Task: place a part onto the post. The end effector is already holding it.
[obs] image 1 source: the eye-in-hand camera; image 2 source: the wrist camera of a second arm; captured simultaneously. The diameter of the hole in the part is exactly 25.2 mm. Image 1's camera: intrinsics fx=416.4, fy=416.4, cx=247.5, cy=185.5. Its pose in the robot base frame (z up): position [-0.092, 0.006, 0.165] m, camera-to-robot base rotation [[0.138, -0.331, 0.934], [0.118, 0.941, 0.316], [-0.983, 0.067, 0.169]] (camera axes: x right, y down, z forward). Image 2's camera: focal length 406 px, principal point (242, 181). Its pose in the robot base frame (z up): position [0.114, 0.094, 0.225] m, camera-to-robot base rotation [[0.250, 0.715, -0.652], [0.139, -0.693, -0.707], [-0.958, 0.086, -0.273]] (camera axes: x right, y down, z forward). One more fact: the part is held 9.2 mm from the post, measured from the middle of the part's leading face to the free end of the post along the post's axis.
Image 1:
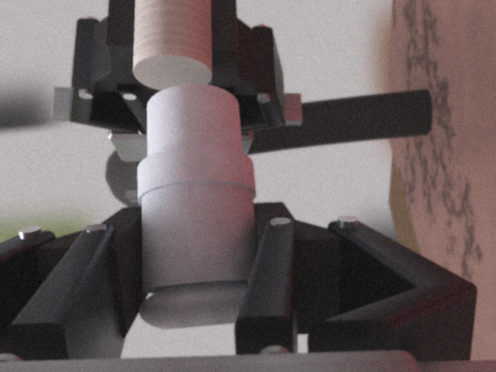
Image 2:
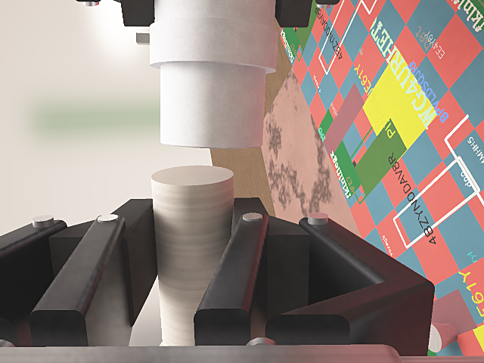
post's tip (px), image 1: (173, 75)
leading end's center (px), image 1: (193, 107)
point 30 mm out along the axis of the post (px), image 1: (172, 171)
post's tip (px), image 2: (192, 174)
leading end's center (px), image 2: (212, 144)
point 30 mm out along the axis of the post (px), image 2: (188, 65)
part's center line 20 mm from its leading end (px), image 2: (213, 68)
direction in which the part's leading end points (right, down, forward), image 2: [-0.04, 0.99, 0.17]
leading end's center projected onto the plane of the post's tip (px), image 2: (212, 176)
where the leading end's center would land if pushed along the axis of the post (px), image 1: (193, 80)
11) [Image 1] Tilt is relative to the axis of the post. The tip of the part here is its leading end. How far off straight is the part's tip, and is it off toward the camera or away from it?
6°, away from the camera
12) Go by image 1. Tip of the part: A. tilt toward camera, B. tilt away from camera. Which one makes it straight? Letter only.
A
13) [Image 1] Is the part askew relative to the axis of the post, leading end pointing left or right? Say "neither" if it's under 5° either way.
neither
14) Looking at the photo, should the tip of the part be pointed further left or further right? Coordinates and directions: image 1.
It should be pointed further right.
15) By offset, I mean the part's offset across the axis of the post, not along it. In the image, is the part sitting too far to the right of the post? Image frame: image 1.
Yes
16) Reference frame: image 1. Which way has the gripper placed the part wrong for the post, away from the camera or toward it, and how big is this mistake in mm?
Away from the camera, 2.6 mm.
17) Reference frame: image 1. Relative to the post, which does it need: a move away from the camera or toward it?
toward
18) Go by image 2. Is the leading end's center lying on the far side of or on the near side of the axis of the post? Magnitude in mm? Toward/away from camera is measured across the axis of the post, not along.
near side, 3.5 mm
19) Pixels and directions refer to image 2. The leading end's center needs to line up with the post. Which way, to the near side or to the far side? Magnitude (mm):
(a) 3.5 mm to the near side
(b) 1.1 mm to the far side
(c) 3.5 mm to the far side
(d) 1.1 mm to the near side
c
